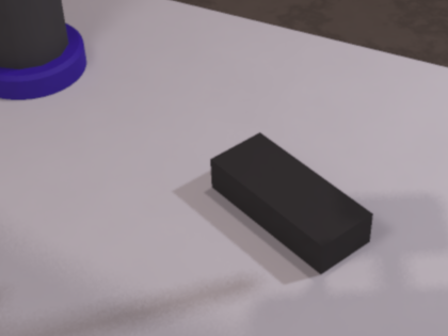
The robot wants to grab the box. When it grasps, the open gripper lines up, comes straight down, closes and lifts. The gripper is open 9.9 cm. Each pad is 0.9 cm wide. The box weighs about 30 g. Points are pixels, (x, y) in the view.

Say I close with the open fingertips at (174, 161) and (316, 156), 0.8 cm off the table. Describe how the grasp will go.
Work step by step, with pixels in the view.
Way in: clear.
The fingers overlap it by 1.8 cm from their tips.
They meet a corner or a slope.
That's too steep for friction to hold.
Answer: It slips out as the fingers close.
